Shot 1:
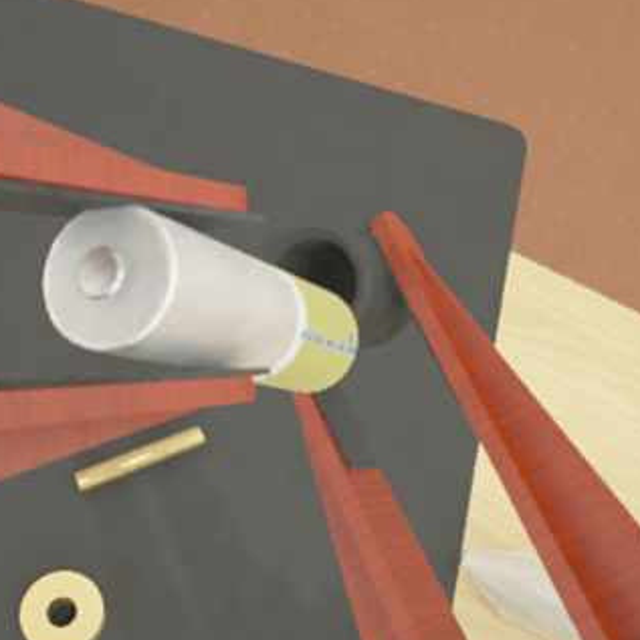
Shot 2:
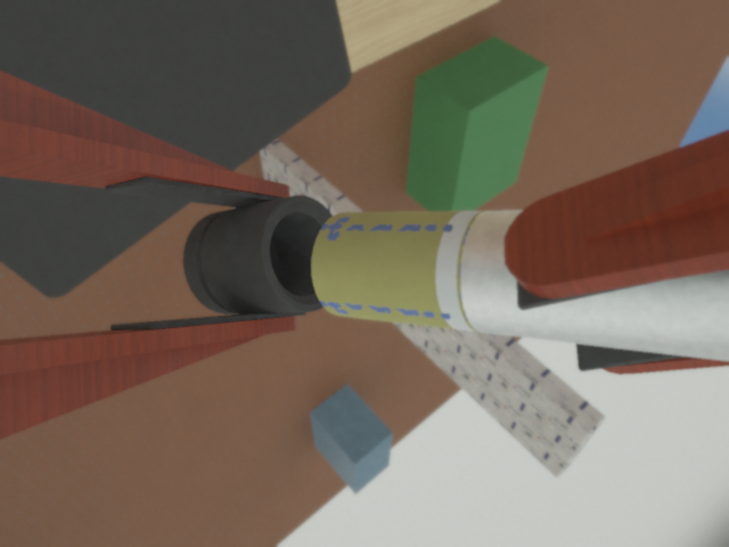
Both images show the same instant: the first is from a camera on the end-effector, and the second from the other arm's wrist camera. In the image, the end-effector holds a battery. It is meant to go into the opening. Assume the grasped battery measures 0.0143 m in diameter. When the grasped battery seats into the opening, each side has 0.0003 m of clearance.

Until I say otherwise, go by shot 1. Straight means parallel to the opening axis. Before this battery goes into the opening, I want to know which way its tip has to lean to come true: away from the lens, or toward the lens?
Toward the lens
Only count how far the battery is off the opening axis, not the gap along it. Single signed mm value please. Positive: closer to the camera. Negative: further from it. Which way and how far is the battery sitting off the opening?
10
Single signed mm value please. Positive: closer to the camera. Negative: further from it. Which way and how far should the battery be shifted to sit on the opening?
-10
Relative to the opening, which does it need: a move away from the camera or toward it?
away
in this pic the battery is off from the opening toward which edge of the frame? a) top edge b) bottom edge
b
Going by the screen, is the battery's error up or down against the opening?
The error is down on the screen.
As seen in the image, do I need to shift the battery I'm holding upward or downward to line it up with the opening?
upward
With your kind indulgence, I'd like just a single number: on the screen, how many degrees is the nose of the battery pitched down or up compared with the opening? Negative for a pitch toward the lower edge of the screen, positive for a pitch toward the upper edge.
-7°
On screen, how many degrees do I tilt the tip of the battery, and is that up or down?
7°, up
